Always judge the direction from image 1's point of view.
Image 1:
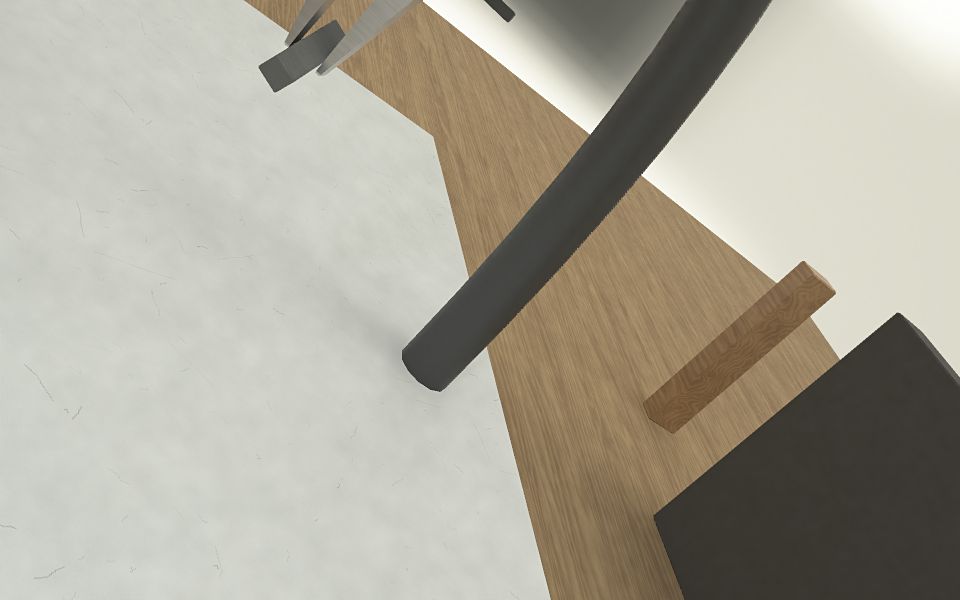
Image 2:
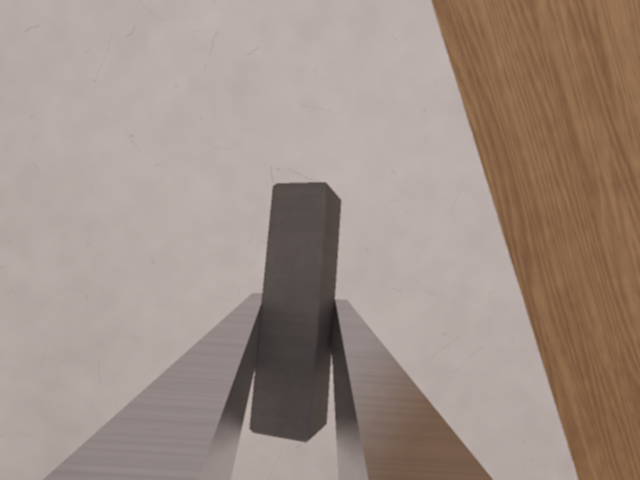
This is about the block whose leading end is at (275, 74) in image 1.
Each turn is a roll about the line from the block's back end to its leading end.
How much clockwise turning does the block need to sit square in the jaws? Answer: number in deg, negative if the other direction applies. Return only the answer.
-20
